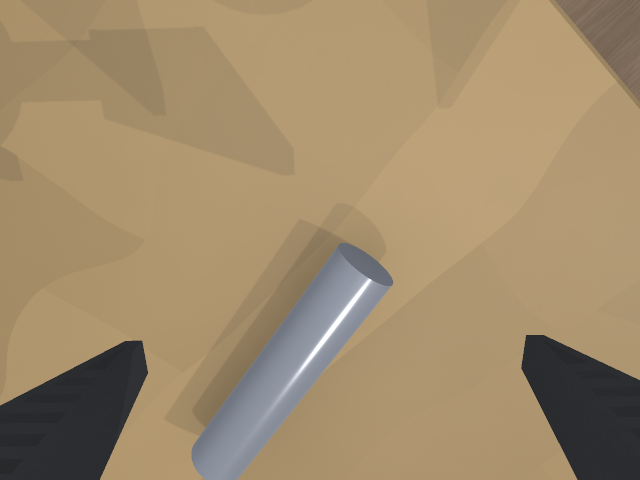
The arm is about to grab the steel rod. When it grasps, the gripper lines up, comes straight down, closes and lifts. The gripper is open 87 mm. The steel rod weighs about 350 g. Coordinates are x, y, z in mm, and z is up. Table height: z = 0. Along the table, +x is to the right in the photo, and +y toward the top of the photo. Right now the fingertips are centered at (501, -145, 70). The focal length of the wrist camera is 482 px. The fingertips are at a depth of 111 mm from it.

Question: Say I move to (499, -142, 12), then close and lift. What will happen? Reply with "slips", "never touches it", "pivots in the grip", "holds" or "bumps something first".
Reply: slips

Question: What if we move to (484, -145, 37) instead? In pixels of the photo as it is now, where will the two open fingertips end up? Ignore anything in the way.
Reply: (128, 290) and (421, 285)

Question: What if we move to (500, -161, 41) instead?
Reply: (182, 346) and (474, 342)

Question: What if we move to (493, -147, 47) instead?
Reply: (148, 312) and (461, 307)

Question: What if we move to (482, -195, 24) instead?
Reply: (157, 398) and (399, 395)

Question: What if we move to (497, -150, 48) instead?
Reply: (163, 325) and (475, 320)

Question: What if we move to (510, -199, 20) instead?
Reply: (235, 401) and (472, 398)

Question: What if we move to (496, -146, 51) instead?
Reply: (151, 318) and (475, 313)
